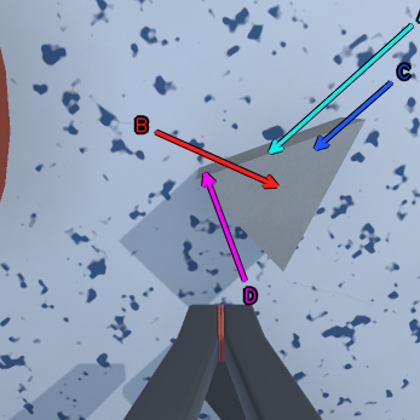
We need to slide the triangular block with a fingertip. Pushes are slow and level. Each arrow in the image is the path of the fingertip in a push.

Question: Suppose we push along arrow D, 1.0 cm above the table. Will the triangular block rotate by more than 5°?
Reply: Yes
